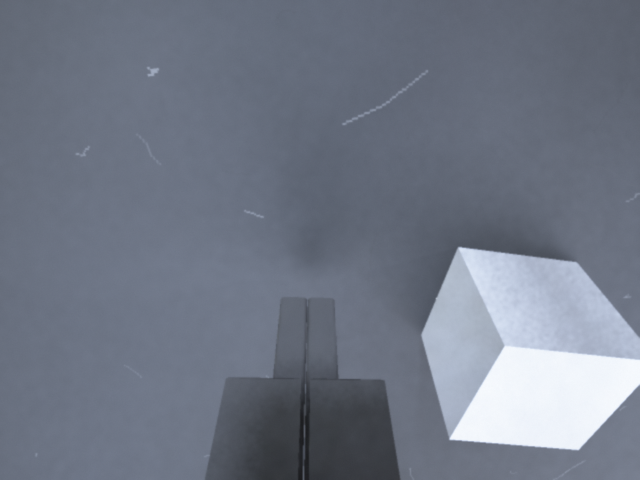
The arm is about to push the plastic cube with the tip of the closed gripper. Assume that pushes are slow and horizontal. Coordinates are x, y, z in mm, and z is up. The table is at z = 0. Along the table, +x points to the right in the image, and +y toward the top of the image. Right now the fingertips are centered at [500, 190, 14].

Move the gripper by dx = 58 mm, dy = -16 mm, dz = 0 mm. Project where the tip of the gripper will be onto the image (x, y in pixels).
[476, 342]

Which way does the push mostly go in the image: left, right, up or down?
right

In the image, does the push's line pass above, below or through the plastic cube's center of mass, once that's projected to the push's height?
Below it

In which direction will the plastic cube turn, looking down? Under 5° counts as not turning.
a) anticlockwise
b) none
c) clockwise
a
